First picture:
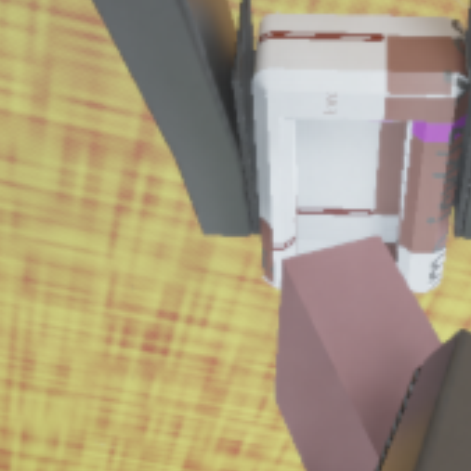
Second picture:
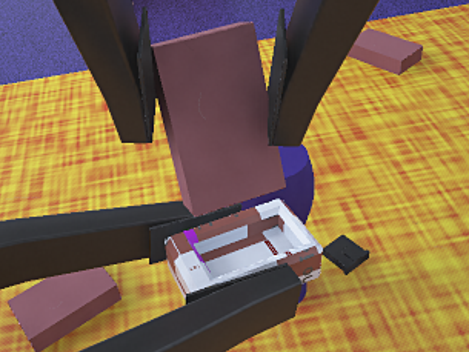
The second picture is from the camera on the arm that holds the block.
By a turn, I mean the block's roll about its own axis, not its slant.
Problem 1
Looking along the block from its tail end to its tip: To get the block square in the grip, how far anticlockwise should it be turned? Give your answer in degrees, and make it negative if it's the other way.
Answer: -18
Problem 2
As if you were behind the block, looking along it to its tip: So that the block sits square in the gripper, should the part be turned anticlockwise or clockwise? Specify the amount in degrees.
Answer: clockwise, 18°
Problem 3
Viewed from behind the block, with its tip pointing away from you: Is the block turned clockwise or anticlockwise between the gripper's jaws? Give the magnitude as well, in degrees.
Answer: anticlockwise, 18°
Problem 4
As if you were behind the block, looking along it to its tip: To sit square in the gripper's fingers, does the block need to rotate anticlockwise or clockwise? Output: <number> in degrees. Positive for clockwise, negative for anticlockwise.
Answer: 18
